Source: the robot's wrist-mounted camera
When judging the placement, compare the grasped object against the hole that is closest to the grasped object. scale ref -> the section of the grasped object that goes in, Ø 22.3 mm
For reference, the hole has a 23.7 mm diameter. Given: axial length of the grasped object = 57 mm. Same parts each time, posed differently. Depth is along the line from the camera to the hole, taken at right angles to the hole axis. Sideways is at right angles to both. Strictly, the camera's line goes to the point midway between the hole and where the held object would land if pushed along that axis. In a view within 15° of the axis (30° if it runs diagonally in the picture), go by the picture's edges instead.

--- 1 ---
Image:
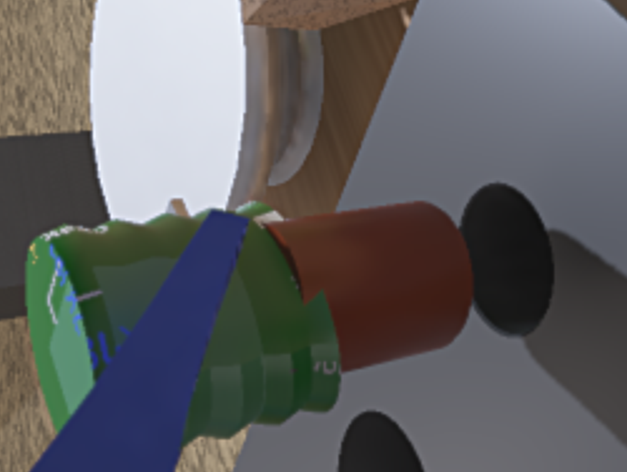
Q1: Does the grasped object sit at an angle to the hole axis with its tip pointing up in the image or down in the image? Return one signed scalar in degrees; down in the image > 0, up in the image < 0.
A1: 0.0
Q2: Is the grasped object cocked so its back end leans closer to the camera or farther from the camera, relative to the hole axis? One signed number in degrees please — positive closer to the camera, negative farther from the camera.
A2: 0.0
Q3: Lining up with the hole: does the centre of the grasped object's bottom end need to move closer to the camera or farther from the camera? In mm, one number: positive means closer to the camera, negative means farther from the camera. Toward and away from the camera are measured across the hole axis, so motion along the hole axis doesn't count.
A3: 0.0

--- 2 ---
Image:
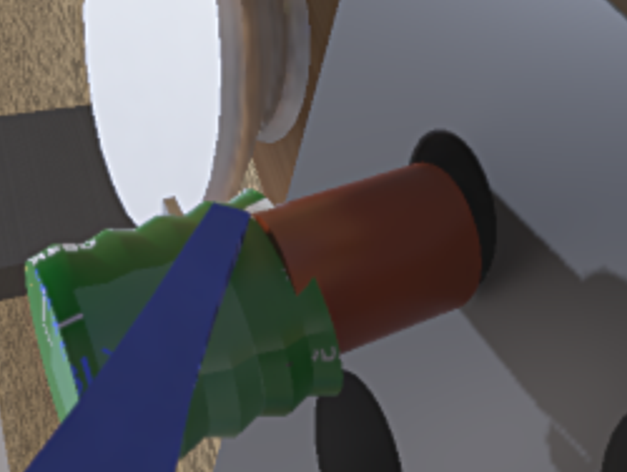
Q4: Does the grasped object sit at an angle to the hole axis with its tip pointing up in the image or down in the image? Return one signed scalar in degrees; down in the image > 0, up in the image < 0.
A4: -4.6
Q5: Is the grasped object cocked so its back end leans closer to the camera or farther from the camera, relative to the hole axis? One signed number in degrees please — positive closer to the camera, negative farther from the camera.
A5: -4.9
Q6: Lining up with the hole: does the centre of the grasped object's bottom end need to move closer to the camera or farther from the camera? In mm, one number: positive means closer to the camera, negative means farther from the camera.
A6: -0.4

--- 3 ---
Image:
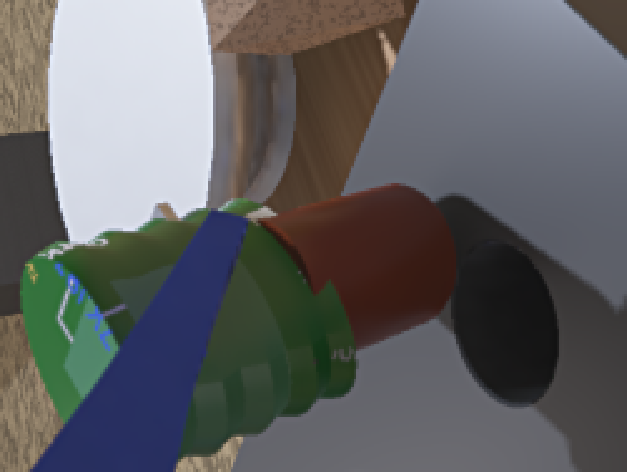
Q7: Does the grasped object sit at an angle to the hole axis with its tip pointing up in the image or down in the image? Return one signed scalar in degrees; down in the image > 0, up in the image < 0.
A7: -5.2
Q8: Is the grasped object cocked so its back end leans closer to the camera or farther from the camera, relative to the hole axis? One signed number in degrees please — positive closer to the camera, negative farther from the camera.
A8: 7.2
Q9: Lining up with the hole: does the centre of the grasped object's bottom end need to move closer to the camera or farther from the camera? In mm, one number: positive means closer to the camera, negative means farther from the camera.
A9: 12.6

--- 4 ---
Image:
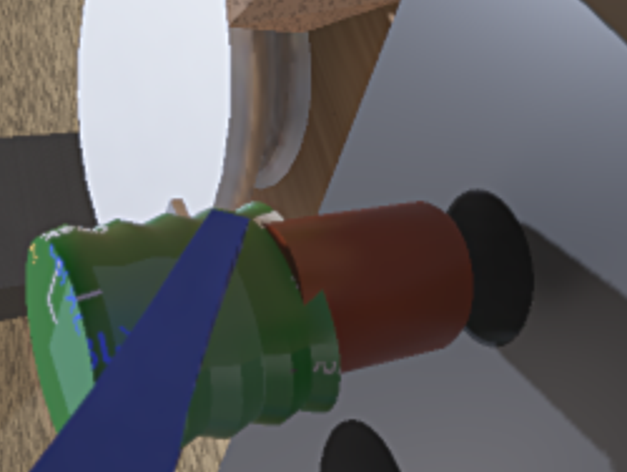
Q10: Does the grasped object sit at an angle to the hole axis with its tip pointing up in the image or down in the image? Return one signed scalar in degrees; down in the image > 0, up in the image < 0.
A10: 0.0
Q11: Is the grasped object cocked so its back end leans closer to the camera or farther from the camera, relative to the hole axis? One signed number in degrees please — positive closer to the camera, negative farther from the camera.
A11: 0.0

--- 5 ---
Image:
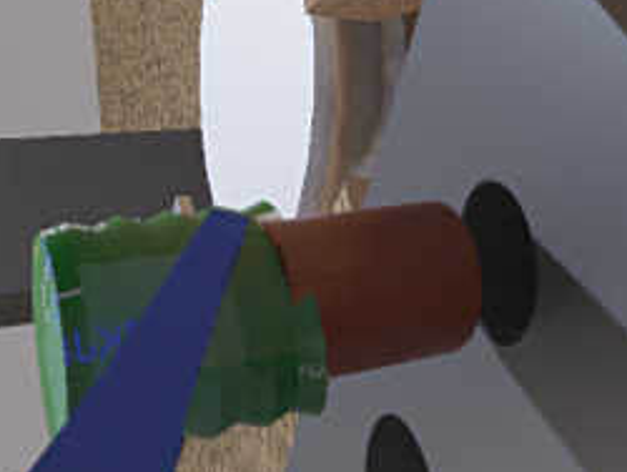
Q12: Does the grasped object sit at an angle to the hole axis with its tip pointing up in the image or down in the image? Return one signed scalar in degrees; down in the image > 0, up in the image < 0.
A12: -1.5
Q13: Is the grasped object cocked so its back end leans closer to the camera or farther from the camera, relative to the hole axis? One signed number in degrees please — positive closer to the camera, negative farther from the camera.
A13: 1.5
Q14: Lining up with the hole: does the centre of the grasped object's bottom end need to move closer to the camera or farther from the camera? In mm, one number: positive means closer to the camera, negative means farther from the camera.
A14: 2.2

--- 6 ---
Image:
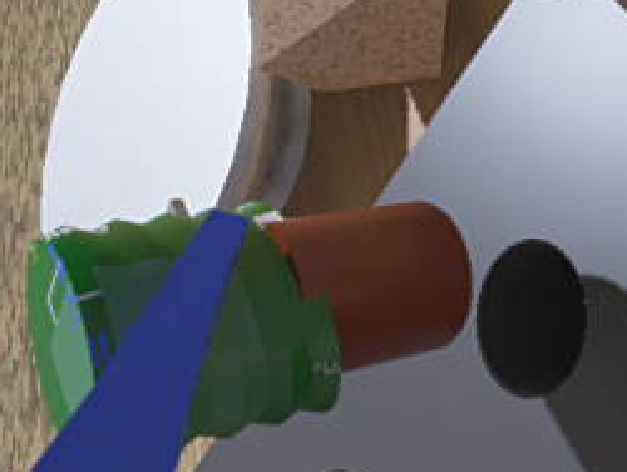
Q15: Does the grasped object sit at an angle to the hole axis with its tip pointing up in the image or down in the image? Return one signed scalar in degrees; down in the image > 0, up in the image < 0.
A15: -13.6
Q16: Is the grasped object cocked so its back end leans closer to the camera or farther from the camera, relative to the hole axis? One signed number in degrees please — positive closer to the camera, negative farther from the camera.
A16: -6.3
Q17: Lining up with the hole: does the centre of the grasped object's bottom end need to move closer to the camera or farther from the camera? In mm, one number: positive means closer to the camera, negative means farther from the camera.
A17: 4.0

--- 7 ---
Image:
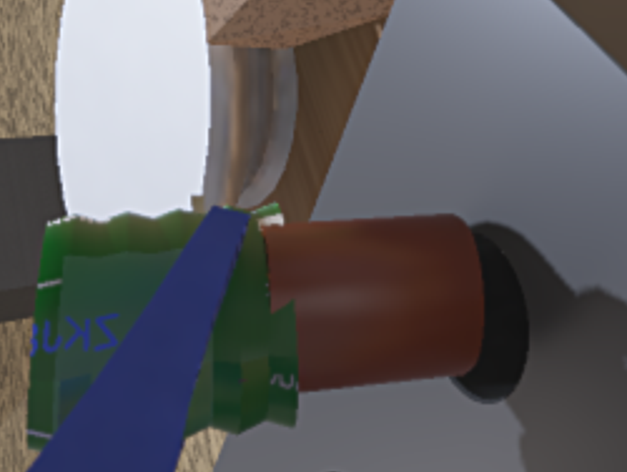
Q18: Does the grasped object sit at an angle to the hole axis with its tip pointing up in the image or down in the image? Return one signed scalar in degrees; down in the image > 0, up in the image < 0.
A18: 6.9
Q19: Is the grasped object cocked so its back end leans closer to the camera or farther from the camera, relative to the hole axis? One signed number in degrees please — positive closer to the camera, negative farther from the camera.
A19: -20.1
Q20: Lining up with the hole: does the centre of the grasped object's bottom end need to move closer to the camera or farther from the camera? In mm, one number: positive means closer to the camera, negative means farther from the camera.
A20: -4.1

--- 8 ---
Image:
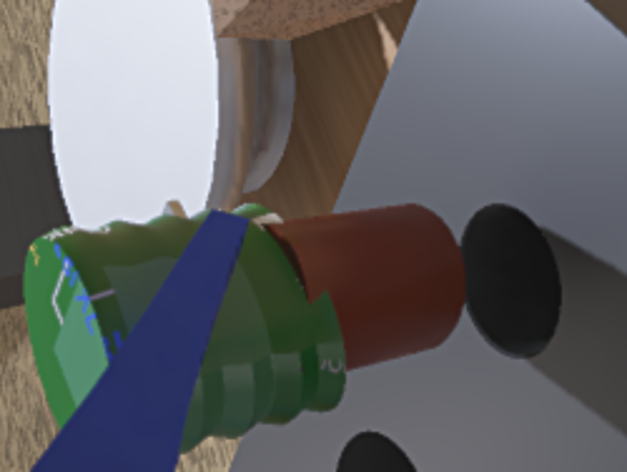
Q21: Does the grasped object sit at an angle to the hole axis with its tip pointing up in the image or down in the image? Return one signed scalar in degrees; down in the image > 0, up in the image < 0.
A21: 2.1
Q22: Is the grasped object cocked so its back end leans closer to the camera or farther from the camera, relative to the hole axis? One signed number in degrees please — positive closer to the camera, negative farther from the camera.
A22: 2.3
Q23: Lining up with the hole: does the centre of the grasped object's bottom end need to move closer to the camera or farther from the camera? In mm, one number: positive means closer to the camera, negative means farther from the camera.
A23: 3.6
